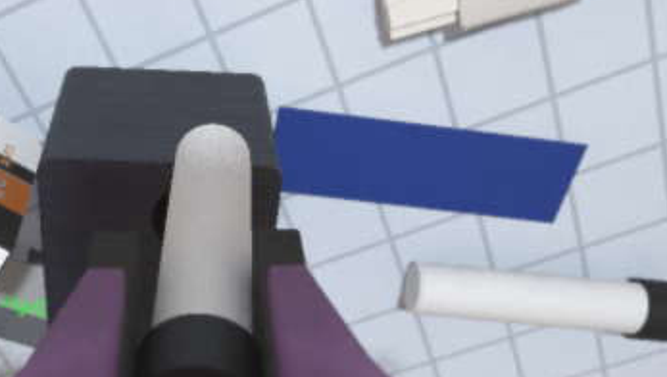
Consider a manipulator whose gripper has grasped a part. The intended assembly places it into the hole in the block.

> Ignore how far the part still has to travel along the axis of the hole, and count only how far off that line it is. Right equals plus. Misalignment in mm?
5.2 mm
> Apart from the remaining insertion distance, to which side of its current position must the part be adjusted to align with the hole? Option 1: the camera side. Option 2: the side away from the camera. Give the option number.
2
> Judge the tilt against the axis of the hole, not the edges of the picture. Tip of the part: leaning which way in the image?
Right
